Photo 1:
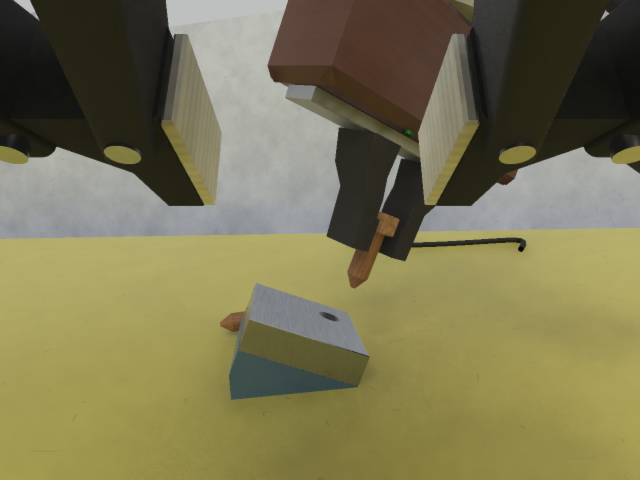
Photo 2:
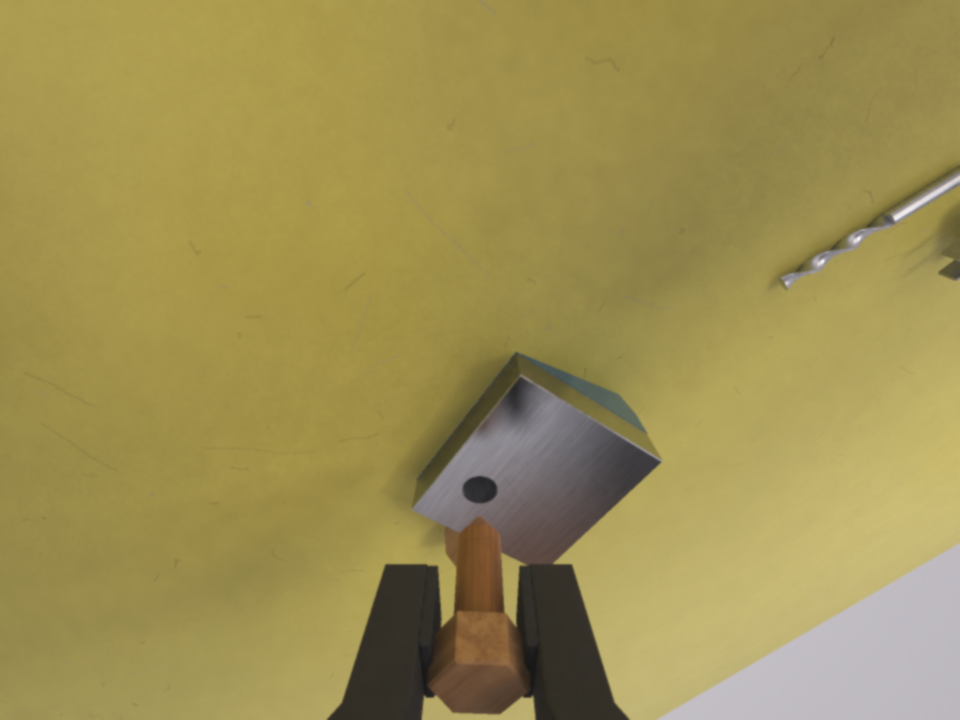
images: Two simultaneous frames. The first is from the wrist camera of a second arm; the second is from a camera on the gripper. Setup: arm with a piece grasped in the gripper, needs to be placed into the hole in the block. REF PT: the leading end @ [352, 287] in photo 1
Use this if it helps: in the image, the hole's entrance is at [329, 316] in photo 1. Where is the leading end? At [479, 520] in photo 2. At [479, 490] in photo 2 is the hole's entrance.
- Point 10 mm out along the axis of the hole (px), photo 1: [336, 298]
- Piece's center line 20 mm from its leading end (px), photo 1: [367, 248]
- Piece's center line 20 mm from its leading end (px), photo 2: [479, 592]
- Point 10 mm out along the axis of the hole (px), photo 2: [479, 515]
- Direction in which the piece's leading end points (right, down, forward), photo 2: [0.00, -0.42, 0.91]
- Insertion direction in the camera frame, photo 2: [0.00, -0.42, 0.91]
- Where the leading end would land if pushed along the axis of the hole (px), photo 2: [479, 470]
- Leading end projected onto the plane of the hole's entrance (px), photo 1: [339, 323]
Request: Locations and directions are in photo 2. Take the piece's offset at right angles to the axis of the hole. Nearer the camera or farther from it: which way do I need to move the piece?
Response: Farther from it.
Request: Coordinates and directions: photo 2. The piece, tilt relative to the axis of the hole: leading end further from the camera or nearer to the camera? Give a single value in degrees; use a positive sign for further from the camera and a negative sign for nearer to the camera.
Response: +1
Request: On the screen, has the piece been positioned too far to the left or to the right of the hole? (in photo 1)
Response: It has been positioned too far to the right.
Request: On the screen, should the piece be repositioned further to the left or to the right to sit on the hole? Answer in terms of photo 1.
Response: It should be repositioned further to the left.
